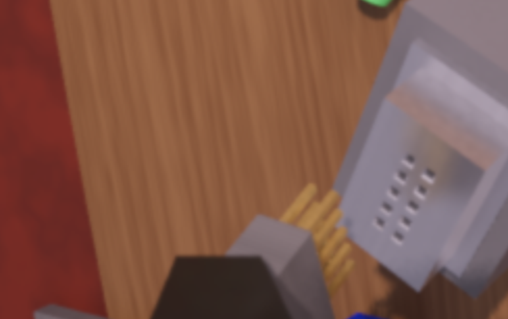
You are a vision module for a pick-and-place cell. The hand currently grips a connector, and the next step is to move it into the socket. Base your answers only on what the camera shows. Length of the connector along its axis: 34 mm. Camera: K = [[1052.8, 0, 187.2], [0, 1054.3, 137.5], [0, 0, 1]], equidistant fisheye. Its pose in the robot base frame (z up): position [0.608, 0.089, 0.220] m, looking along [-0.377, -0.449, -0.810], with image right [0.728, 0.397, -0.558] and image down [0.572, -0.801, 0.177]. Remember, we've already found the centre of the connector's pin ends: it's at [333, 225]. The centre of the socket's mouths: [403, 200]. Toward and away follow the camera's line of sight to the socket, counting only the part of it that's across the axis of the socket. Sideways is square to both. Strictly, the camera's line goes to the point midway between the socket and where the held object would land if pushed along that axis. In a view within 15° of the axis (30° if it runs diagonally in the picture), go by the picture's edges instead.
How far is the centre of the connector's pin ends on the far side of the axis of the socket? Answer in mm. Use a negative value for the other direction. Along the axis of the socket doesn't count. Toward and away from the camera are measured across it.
1.9
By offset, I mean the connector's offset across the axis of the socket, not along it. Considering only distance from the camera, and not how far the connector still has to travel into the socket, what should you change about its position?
Move it closer to the camera
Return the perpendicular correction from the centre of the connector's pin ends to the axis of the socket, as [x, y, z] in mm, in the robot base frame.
[3.3, 1.0, 0.4]
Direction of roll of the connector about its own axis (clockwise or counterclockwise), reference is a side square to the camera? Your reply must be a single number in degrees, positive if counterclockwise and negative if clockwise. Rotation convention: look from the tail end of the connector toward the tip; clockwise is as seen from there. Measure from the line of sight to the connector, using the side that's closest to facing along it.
33.3
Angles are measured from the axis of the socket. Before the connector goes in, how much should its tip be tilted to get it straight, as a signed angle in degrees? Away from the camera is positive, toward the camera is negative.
+7.6°
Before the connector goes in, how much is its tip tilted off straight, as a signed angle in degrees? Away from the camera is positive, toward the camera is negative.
-7.6°
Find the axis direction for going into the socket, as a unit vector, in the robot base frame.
[0.00, 0.37, -0.93]
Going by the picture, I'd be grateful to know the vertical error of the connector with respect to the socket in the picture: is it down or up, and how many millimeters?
Up, 2.9 mm
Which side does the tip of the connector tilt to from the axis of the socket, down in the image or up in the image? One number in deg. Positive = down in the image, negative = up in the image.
-9.7
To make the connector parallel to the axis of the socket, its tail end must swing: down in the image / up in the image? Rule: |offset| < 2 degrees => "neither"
Up
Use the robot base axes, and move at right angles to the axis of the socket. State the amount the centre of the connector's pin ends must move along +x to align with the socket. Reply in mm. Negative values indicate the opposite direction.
3.3
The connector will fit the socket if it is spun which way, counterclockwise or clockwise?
clockwise
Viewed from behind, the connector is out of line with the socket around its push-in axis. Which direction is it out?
Counterclockwise
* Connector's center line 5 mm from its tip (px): [306, 260]
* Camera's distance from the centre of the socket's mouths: 10.9 cm
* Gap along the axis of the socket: 7.6 mm
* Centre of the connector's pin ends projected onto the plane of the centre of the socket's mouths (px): [375, 188]
